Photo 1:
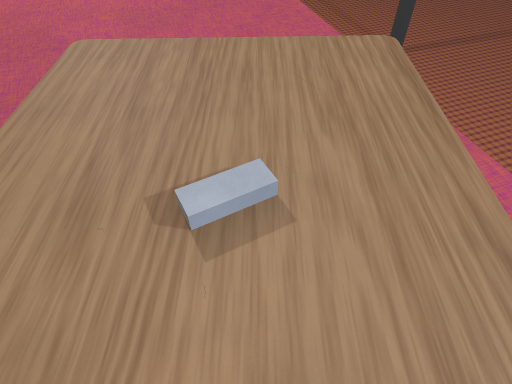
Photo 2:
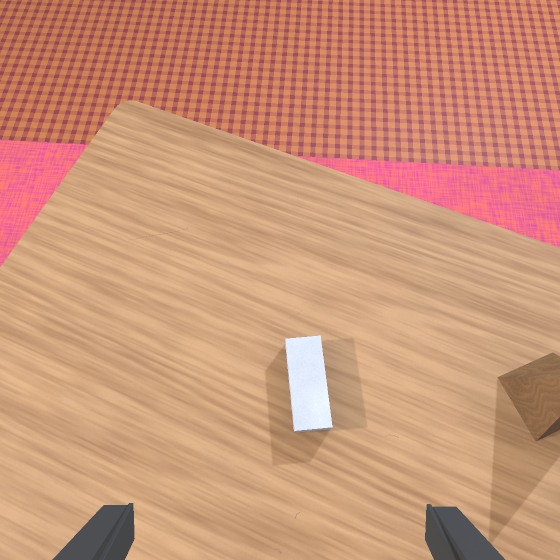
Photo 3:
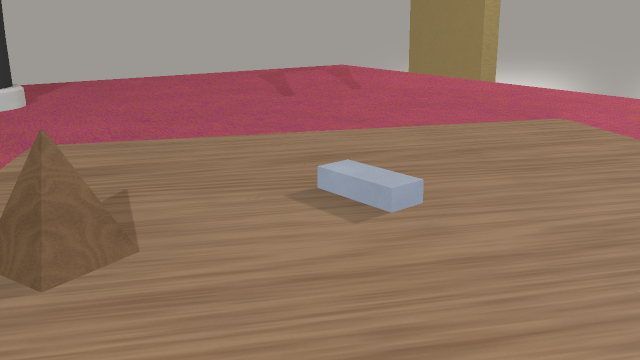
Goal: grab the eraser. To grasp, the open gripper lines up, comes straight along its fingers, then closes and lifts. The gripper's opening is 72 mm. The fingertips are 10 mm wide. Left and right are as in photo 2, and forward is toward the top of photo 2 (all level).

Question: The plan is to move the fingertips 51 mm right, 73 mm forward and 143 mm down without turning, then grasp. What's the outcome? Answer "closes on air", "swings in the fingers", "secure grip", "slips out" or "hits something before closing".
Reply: hits something before closing

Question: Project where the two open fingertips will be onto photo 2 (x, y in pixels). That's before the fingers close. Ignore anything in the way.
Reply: [305, 361] and [428, 361]

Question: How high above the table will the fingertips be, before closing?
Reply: 6 mm

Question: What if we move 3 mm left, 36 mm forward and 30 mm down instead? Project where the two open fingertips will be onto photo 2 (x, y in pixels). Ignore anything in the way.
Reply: [164, 394] and [379, 395]

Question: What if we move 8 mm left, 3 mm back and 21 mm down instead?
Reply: [126, 527] and [378, 528]

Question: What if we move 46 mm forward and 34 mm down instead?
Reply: [178, 367] and [383, 368]
